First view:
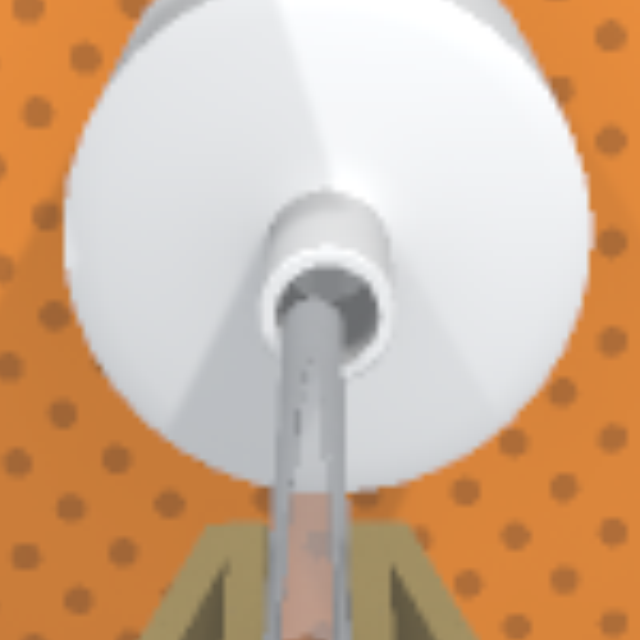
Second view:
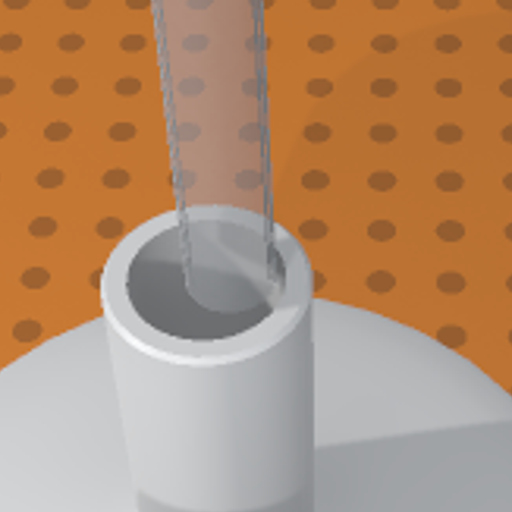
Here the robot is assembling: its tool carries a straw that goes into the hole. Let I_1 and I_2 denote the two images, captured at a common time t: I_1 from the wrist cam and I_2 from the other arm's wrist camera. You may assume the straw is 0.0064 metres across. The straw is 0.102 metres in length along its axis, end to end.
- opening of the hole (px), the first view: [327, 316]
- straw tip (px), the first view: [313, 327]
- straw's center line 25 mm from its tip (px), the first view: [311, 387]
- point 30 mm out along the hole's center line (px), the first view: [327, 393]
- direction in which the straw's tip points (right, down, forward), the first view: [-0.02, -0.34, 0.94]
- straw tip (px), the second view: [230, 277]
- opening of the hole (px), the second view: [206, 278]
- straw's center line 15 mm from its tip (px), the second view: [216, 108]
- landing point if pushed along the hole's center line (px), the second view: [231, 284]
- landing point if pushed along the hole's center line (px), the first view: [313, 325]

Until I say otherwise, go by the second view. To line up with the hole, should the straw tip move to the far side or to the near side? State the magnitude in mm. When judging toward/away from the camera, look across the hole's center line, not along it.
far side, 0.7 mm

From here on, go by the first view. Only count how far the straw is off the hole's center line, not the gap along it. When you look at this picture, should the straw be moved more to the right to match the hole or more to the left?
right

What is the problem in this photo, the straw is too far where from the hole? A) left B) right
A
